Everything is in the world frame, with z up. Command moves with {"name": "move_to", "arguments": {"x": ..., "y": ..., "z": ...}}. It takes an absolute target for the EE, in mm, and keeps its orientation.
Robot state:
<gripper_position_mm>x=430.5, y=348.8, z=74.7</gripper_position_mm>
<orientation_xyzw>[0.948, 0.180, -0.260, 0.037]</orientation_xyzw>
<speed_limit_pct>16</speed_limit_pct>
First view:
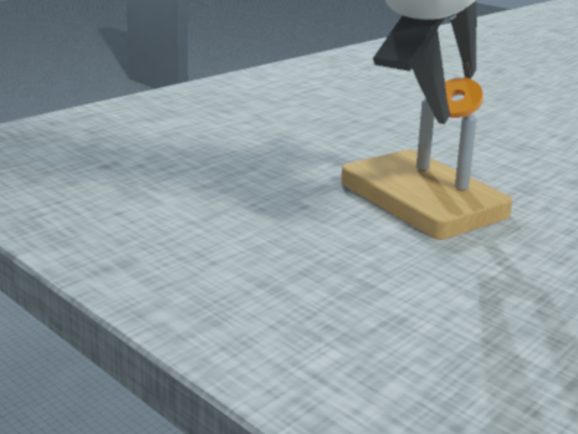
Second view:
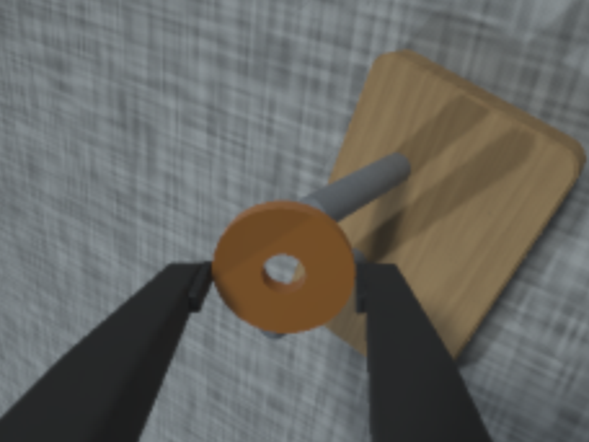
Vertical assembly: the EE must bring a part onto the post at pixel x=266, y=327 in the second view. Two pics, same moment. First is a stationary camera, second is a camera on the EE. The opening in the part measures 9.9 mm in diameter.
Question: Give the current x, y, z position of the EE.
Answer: x=430.5, y=348.8, z=74.7

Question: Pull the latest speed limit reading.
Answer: 16%

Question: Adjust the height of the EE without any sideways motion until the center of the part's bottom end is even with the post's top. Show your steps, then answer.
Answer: Now at x=430.5, y=348.8, z=74.7
Move by x=0.0, y=0.0, z=-8.1
x: 430.5 + 0.0 = 430.5
y: 348.8 + 0.0 = 348.8
z: 74.7 - 8.1 = 66.6
Answer: {"name": "move_to", "arguments": {"x": 430.5, "y": 348.8, "z": 66.6}}
